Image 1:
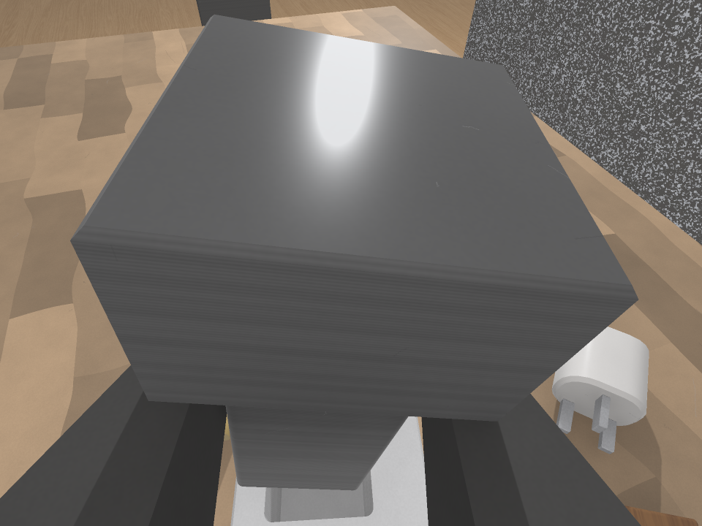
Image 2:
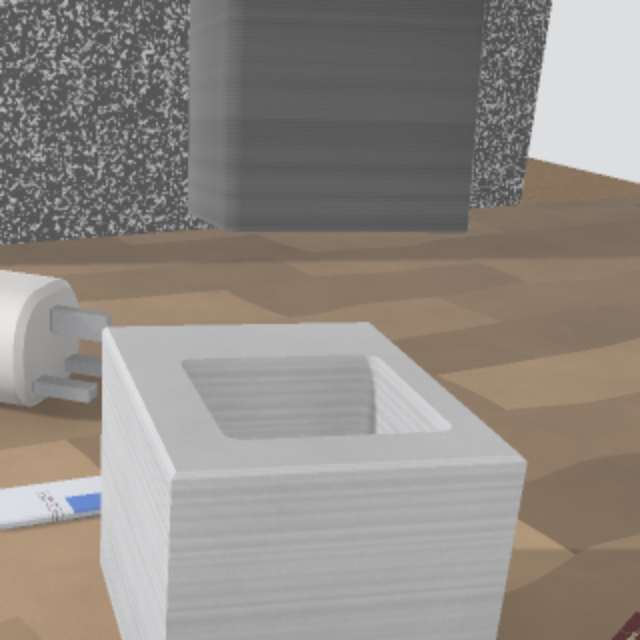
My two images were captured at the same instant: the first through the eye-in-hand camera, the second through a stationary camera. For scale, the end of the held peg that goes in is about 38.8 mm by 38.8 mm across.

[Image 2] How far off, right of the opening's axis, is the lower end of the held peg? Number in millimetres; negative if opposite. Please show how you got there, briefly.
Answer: Lower end at [318, 221], opening at [309, 392]
Gap along the axis ≈ 32.1 mm
Pushed straight in, it lands at [303, 401]
Its miss has a component of 5.2 px left
Scale that way ≈ 5.54 px/mm
Offset = 5.2 / 5.54 = 0.9 mm
=> -0.9
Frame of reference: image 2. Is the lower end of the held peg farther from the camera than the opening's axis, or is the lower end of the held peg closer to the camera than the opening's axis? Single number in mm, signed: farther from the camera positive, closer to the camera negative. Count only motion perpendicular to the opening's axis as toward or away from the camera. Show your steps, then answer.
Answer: Image 2: lower end at [318, 221], opening at [309, 392]
Image 1: lower end at [303, 426], opening at [318, 460]
Let g be the gap along the axis, d the offset away from image 2's camera, and s the offset to the right in image 2
s ≈ -0.9 mm
In image 2 it looks 28.5 mm out along the axis: 0.94 g + 0.34 d = 28.5
In image 1 it looks -4.0 mm across the axis (right is positive): 0.91 d - 0.42 s = -4.0
Solving: g = 32.1 mm, d = -4.8 mm
=> -4.8
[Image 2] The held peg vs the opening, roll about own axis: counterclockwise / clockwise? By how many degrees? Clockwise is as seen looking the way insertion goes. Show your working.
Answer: Across its lower end, its midline runs from [204, 221] to [428, 222]
Matched to the opening, that would run from [205, 221] to [426, 222]
So it's rolled about 3° clockwise
=> 3 deg clockwise
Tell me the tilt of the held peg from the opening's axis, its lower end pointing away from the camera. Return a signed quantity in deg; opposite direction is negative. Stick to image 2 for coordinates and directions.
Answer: -7
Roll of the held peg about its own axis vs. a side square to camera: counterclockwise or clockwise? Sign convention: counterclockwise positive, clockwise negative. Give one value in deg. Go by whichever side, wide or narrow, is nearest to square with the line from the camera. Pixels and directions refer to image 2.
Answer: 15
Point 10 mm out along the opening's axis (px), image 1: [318, 452]
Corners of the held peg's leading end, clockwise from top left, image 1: [254, 370], [357, 377], [359, 490], [235, 486]
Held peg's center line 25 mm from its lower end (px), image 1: [309, 396]
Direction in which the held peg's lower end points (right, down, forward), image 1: [-0.16, 0.66, 0.74]
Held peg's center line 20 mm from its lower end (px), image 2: [323, 95]
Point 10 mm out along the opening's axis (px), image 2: [313, 340]
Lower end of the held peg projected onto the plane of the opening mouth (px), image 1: [308, 454]
